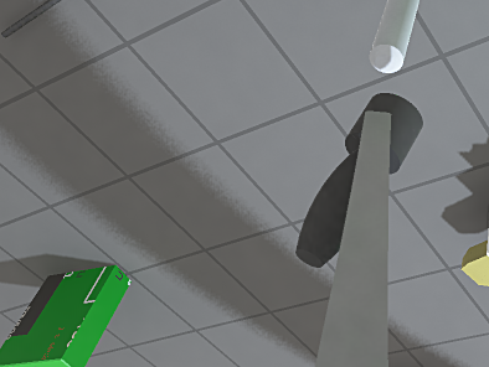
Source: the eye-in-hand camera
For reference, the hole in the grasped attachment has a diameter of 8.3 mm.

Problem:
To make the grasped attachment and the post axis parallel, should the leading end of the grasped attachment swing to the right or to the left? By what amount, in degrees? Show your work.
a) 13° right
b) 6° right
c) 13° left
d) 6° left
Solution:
Leading end at [396, 113]
30 mm back along its center line: [326, 230]
If it were straight, that would be at [369, 223]
The difference has a component of 39.9 px to the left
At about 5.73 px/mm, that's 39.9 / 5.73 = 7.0 mm
Its tail end leans asin(7.0 / 30) = 13° that way, so its leading end points to the right
Answer: c
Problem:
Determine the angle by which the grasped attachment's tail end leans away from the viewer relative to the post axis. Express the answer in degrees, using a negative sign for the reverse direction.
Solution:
14
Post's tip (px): [385, 63]
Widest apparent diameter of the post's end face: 21 px
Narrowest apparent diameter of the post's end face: 16 px
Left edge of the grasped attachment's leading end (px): [370, 100]
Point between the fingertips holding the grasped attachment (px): [376, 135]
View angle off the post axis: 37°
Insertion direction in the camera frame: [0.13, -0.66, 0.74]
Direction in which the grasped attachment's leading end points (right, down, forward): [0.40, -0.72, 0.57]
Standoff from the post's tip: 15.8 mm
